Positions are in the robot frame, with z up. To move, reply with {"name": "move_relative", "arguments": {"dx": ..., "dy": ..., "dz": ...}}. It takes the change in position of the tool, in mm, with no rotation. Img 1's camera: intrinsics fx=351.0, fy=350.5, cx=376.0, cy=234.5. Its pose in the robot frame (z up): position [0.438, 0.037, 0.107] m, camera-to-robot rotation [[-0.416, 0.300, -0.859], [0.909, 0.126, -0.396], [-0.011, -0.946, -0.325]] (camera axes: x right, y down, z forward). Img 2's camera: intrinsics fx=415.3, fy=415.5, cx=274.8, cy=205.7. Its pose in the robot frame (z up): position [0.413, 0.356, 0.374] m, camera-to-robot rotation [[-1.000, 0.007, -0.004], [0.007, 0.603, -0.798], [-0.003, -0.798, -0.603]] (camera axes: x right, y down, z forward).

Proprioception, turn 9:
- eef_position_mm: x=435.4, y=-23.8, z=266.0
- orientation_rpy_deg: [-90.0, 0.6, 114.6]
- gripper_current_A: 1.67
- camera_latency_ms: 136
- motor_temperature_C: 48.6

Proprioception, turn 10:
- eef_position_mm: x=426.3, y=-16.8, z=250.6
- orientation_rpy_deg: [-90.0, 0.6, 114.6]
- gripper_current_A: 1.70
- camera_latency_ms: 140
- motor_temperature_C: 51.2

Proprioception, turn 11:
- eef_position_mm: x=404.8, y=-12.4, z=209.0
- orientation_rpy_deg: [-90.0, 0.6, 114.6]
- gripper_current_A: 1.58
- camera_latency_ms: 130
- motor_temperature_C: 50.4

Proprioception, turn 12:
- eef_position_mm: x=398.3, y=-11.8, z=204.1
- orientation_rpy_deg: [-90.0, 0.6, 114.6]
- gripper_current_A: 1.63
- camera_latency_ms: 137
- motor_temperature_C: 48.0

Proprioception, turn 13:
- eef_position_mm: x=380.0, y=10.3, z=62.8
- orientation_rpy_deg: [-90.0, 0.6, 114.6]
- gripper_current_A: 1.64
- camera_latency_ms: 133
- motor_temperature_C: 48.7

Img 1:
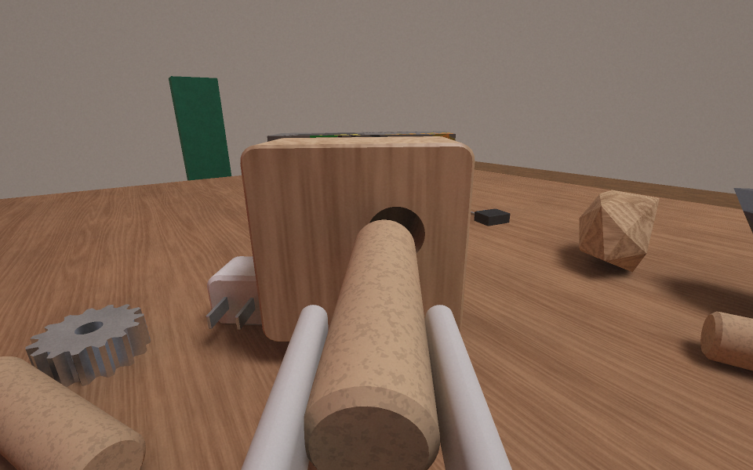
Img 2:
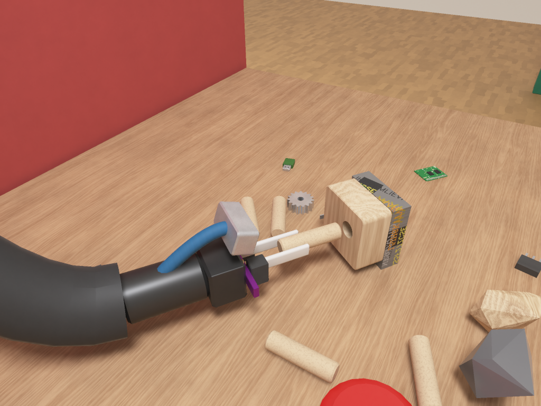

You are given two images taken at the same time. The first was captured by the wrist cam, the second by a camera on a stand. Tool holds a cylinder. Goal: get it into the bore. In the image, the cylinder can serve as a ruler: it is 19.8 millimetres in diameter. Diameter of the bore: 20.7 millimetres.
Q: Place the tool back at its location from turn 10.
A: {"name": "move_relative", "arguments": {"dx": 46.3, "dy": -27.1, "dz": 187.8}}
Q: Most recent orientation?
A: [-90.0, 0.6, 114.6]
